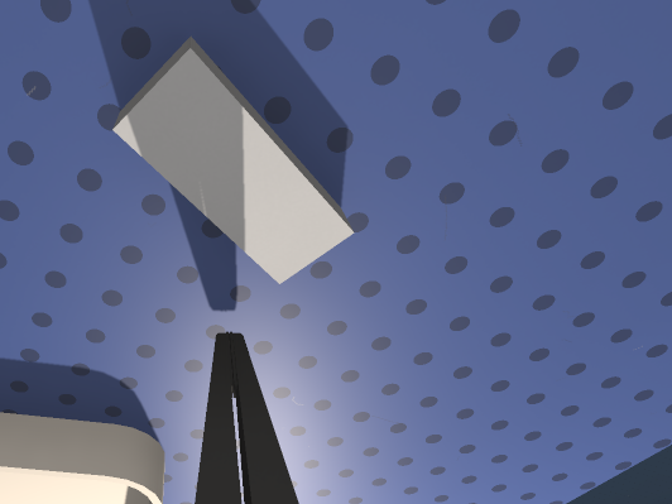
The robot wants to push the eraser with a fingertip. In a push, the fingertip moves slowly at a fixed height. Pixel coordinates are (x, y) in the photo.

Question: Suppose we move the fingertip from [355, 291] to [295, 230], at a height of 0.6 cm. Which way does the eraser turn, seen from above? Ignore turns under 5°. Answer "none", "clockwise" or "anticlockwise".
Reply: none
